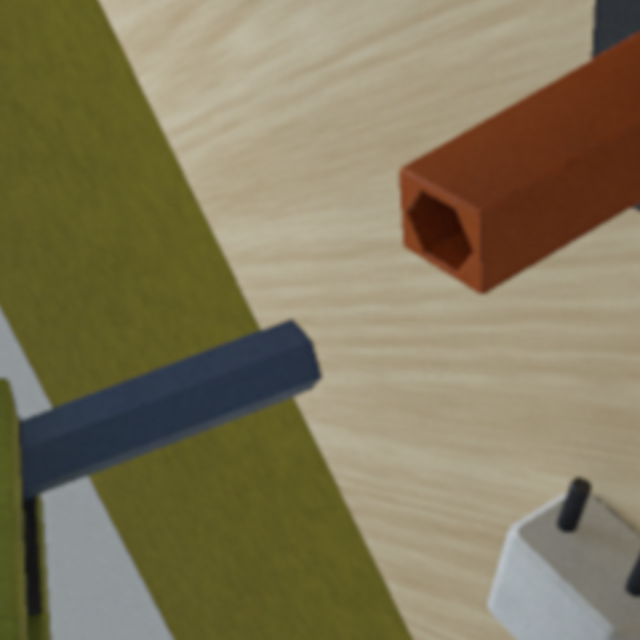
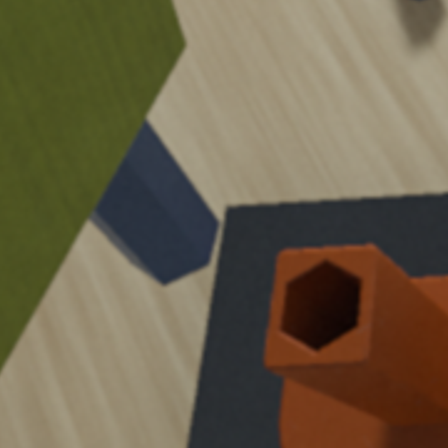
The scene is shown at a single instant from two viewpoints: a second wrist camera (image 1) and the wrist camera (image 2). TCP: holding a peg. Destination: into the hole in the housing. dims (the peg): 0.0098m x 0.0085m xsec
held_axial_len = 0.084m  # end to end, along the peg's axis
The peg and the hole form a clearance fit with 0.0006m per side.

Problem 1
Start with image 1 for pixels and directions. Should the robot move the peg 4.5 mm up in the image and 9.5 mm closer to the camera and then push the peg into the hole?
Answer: Not yet. Swing the peg's back end 9.1 degrees down in the image, pivoting on its leading end. Twist it 2.4 degrees counterclockwise, as seen from its back end. Then make that move, and slide it straight in.
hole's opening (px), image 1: (439, 232)
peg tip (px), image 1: (302, 354)
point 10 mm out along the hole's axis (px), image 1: (371, 271)
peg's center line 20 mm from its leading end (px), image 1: (158, 409)
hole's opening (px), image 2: (320, 305)
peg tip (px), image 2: (176, 243)
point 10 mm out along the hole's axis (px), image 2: (292, 286)
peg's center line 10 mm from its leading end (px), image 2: (145, 205)
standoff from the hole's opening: 19.0 mm
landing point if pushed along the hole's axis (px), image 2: (244, 283)
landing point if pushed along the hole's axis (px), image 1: (423, 283)
